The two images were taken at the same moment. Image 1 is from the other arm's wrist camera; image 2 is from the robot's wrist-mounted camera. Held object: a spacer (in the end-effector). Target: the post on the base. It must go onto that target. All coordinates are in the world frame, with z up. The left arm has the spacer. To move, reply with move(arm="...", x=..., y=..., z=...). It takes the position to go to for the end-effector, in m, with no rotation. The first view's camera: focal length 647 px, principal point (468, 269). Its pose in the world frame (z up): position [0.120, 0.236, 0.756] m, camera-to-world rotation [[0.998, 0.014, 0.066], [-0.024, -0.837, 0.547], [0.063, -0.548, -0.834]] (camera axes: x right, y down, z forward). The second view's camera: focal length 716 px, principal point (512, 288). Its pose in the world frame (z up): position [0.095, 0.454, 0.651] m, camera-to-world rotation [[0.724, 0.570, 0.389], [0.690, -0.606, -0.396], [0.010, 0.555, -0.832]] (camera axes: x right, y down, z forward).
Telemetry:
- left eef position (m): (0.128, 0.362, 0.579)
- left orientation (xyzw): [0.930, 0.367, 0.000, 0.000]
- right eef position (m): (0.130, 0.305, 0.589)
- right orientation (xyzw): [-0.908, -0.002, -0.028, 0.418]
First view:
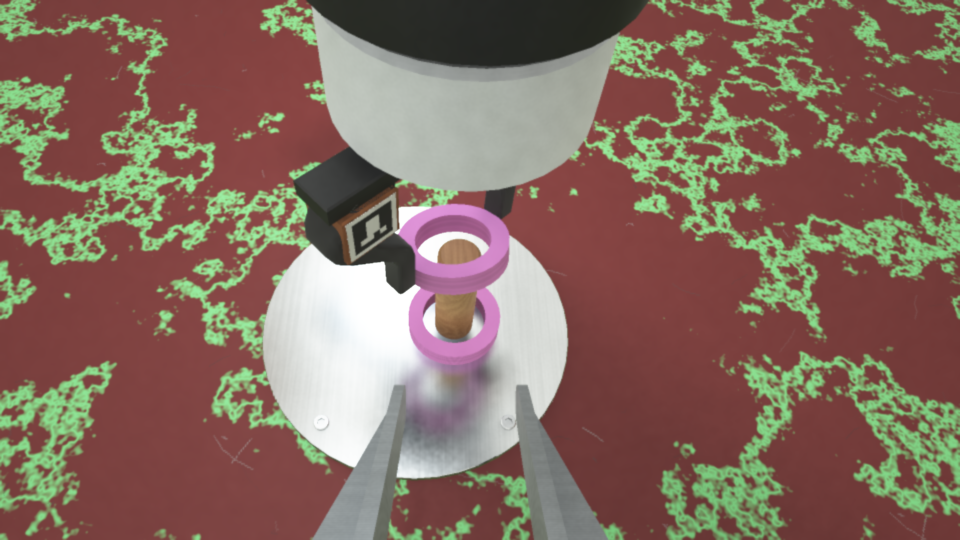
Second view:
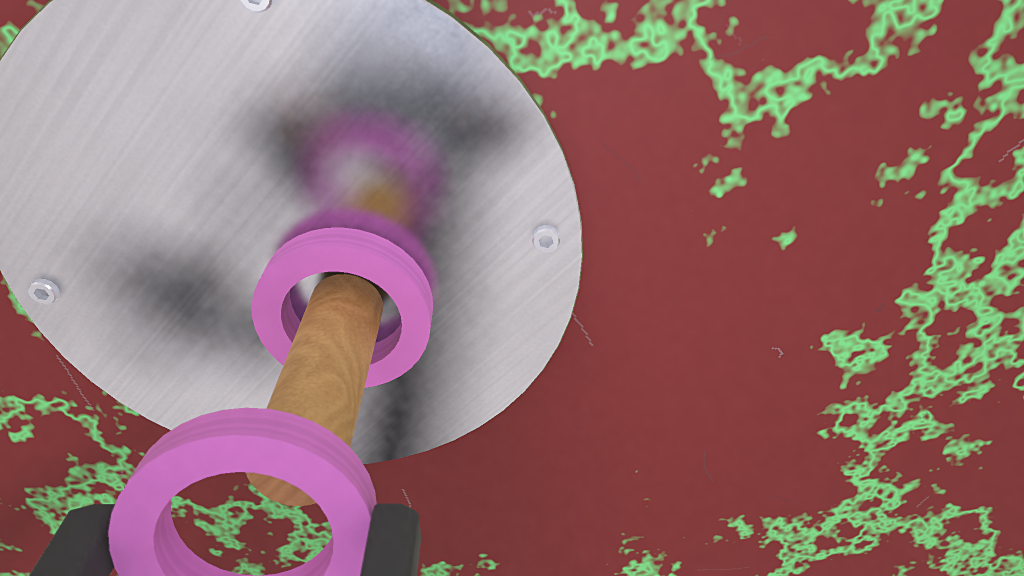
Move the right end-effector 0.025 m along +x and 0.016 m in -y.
move(arm="right", x=0.155, y=0.289, z=0.589)
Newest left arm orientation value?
[0.930, 0.367, 0.000, 0.000]
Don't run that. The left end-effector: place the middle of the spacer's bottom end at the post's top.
move(arm="left", x=0.130, y=0.366, z=0.574)
